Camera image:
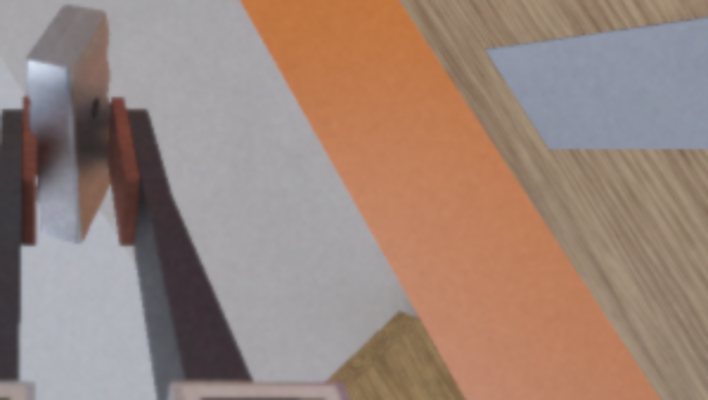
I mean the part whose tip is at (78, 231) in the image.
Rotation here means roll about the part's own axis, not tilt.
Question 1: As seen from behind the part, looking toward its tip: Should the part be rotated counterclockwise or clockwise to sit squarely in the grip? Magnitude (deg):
23 degrees counterclockwise
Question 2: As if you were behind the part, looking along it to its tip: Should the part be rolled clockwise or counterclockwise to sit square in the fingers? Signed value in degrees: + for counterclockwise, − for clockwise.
23
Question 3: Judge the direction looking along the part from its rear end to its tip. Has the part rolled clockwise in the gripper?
Yes
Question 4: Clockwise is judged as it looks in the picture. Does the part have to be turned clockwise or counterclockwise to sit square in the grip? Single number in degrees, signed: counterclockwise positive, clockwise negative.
23
